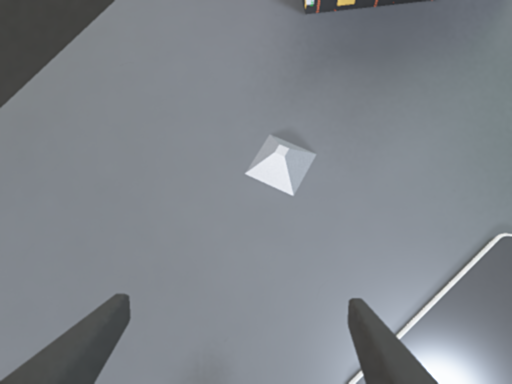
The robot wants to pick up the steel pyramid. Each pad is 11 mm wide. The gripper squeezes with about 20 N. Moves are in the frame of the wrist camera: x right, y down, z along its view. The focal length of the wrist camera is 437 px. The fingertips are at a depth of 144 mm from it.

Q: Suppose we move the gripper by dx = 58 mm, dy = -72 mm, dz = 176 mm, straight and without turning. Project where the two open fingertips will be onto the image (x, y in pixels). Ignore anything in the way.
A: [277, 146] and [376, 147]

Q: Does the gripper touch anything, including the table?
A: Yes

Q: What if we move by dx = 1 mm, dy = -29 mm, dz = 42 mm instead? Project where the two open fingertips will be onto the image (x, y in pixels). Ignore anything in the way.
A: [159, 214] and [328, 217]

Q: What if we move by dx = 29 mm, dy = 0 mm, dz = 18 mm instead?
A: [221, 294] and [416, 298]

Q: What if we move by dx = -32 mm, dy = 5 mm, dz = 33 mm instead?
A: [76, 297] and [252, 301]

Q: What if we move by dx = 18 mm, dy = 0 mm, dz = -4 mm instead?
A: [181, 310] and [405, 314]

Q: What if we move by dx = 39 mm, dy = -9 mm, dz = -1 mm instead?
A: [248, 282] and [469, 286]

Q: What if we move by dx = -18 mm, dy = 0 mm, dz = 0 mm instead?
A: [75, 307] and [292, 311]

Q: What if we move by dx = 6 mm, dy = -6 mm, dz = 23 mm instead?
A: [162, 276] and [349, 279]

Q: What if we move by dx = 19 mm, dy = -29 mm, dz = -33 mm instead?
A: [167, 228] and [451, 233]
